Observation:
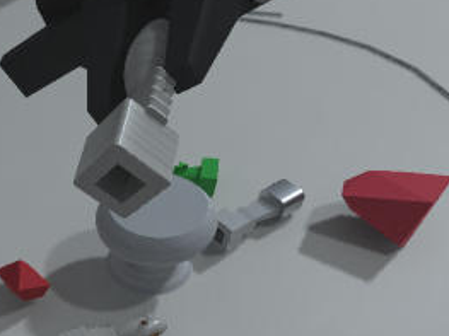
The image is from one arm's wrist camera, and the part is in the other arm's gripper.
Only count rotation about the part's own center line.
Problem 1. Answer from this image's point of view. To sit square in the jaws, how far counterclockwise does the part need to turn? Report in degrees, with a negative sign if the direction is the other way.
-18

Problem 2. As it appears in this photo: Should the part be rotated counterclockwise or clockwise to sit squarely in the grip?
clockwise
